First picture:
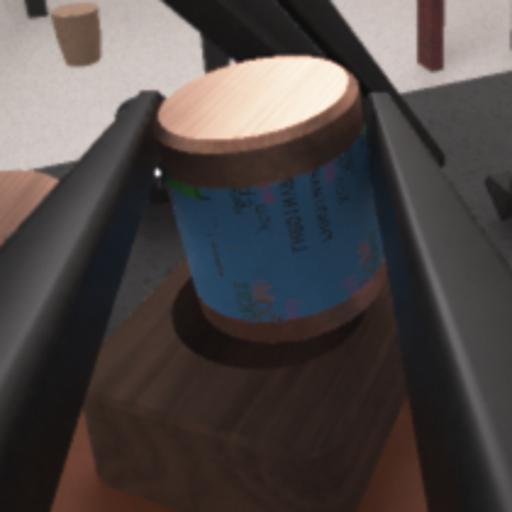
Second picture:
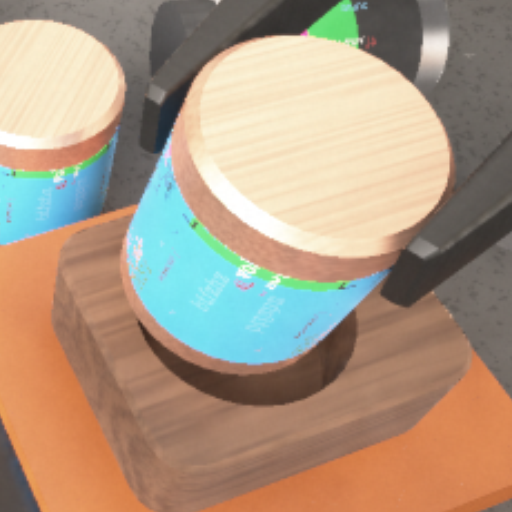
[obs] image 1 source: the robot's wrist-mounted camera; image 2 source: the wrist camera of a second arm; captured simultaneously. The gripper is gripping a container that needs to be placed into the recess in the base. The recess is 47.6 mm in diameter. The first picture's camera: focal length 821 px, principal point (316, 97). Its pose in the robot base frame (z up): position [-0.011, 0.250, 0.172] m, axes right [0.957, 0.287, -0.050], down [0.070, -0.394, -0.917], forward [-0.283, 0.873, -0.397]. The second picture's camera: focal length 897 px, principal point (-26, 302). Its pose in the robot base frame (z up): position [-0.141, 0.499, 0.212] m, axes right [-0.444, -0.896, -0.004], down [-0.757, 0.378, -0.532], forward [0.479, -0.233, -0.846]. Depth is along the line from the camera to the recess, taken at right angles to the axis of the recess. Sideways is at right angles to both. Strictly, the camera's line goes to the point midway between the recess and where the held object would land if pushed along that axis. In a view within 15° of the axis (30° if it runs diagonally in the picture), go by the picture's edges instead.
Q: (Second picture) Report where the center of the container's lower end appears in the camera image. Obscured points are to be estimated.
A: (223, 279)
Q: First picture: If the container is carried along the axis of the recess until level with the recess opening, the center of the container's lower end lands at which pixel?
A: (295, 298)
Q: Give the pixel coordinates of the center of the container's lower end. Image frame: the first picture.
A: (294, 283)
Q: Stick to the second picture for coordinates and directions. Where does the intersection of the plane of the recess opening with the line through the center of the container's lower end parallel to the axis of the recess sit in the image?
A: (219, 290)
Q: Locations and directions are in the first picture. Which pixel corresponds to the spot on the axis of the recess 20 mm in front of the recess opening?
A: (263, 231)
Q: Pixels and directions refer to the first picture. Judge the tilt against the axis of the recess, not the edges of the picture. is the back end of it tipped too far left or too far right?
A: left
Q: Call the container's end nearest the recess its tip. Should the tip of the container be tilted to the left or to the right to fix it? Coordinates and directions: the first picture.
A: The tip should be tilted to the left.
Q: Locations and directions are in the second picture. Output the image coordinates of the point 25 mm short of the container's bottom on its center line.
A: (266, 216)
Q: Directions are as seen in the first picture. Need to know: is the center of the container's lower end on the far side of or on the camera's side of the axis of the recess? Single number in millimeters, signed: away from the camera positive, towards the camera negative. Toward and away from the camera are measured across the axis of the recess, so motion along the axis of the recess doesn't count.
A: 0.2
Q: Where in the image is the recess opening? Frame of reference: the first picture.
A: (269, 301)
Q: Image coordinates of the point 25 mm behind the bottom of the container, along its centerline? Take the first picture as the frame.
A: (275, 195)
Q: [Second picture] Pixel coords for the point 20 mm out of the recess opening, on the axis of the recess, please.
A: (270, 252)
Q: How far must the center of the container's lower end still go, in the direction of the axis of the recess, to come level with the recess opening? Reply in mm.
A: 4.2 mm
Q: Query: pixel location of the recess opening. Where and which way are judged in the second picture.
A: (244, 306)
